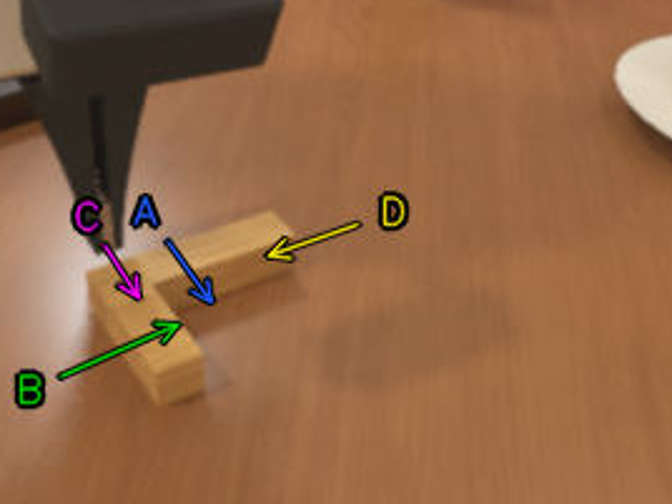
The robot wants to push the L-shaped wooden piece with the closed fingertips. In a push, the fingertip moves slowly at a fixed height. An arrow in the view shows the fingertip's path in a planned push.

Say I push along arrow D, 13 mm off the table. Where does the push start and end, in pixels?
From (358, 224) to (269, 255)

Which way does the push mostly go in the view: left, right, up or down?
left

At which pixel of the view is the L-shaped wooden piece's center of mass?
(182, 292)

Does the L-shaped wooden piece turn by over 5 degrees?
No.
